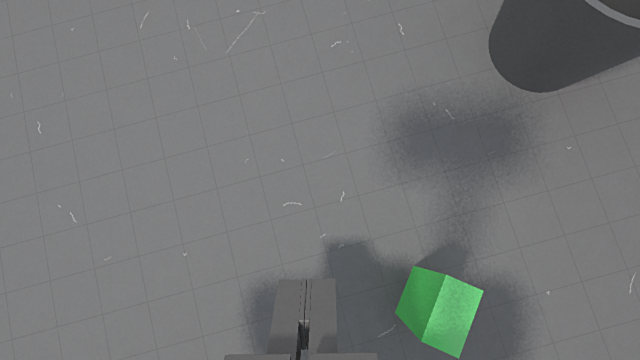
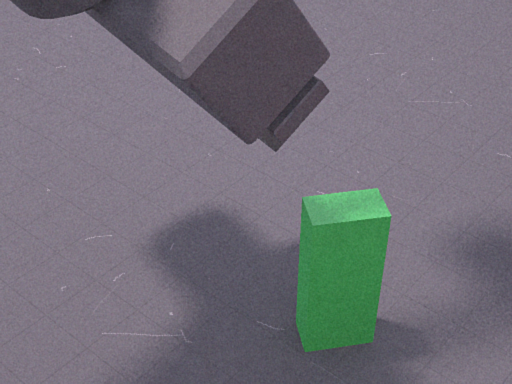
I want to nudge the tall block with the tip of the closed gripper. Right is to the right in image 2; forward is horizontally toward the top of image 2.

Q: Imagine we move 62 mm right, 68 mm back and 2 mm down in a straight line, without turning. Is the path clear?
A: No.
